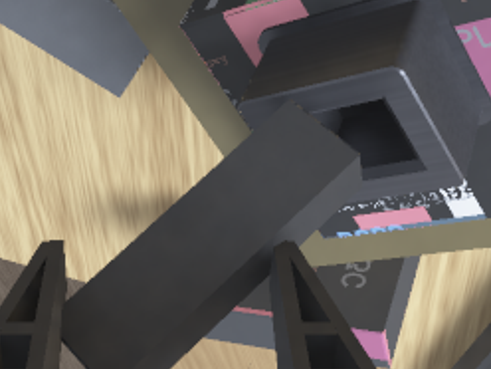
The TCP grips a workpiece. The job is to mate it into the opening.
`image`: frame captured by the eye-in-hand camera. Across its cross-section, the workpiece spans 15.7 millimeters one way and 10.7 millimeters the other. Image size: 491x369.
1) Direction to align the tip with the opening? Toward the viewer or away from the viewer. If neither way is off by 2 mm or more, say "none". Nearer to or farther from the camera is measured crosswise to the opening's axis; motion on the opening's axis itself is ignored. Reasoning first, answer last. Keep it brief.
Tip at [327, 141], opening at [347, 145]
Gap along the axis ≈ 5.0 mm
Pushed straight in, it lands at [335, 121]
Its miss has a component of 18.2 px toward the viewer
Scale that way ≈ 4.11 px/mm
Offset = 18.2 / 4.11 = 4.4 mm
Answer: away
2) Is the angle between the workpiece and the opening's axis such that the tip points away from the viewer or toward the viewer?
toward
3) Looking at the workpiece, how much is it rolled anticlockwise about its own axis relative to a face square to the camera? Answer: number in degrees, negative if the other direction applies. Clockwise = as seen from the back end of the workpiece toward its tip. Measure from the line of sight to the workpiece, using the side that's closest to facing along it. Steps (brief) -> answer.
Across its tip, its midline runs from [296, 116] to [360, 167]
Square to the camera, that would run from [297, 108] to [358, 174]
So it's rolled about 24° anticlockwise
Answer: 24
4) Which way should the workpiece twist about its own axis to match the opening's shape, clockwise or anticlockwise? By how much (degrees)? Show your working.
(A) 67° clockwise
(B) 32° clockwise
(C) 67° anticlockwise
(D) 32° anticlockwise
Across its tip, its midline runs from [296, 116] to [360, 167]
Matched to the opening, that would run from [302, 131] to [354, 152]
So it's rolled about 32° clockwise
Answer: D
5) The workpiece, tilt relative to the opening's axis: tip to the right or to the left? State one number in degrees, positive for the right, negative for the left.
25
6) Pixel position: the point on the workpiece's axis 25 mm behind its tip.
[218, 242]
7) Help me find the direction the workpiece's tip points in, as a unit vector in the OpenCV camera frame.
[0.73, -0.65, 0.20]
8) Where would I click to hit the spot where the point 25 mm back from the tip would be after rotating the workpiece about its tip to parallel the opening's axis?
[283, 255]
